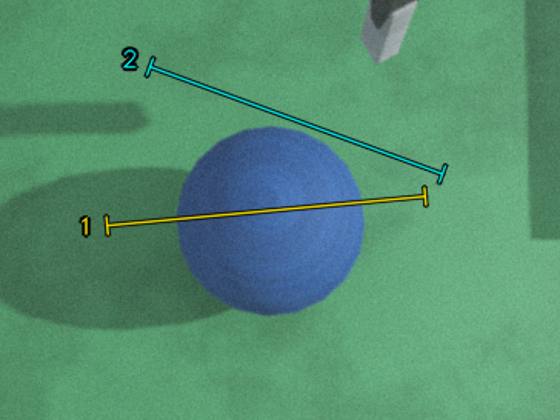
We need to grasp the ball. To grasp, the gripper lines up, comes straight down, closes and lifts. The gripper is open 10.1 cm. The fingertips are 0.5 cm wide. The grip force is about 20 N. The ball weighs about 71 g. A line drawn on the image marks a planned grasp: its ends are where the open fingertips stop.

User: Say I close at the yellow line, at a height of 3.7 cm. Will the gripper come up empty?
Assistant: No
